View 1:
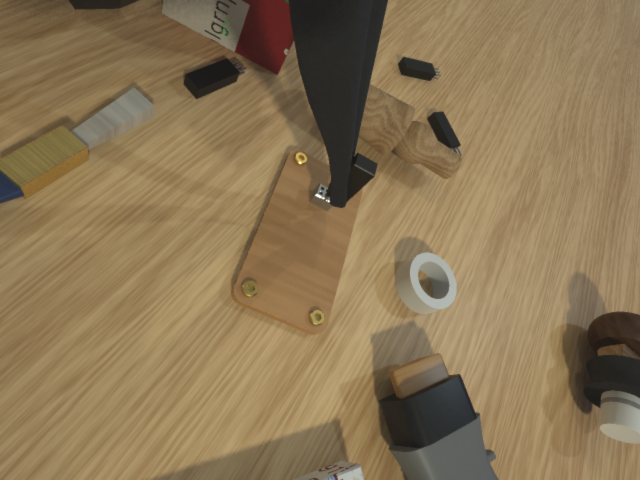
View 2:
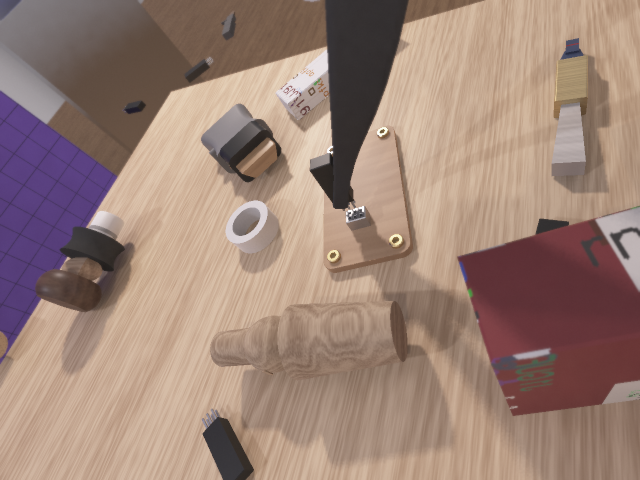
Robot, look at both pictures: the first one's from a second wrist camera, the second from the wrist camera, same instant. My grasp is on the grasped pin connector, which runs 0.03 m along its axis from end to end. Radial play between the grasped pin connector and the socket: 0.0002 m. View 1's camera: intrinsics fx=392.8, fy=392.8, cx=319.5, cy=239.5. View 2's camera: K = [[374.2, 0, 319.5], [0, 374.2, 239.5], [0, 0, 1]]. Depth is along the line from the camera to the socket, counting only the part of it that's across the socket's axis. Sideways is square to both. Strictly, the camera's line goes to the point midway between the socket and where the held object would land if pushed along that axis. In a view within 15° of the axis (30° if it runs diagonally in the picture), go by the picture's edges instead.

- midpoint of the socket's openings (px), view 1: [327, 193]
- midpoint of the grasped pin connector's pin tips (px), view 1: [330, 200]
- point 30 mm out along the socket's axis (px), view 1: [363, 154]
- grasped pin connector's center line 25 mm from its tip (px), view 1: [360, 170]
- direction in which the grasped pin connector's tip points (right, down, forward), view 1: [-0.42, 0.36, 0.84]
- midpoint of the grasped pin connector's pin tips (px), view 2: [349, 206]
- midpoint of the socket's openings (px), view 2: [355, 214]
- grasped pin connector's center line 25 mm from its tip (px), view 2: [324, 168]
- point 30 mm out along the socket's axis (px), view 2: [324, 169]
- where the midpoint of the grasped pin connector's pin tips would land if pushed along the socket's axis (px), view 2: [350, 208]
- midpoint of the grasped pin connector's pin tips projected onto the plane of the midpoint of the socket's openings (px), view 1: [328, 202]
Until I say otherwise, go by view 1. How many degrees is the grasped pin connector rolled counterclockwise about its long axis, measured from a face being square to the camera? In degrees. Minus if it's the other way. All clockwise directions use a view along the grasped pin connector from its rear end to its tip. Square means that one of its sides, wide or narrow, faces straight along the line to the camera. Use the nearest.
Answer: 22.0
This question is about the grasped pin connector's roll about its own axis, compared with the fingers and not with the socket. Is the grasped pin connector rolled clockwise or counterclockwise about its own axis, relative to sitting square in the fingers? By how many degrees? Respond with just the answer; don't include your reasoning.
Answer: 0.0°
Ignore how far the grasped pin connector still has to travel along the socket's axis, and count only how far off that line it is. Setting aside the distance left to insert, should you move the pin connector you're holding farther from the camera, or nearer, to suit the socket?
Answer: Farther
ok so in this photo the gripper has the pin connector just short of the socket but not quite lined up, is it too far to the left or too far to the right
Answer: too far to the right
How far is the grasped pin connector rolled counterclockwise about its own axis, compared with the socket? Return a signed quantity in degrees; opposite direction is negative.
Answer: 0.0
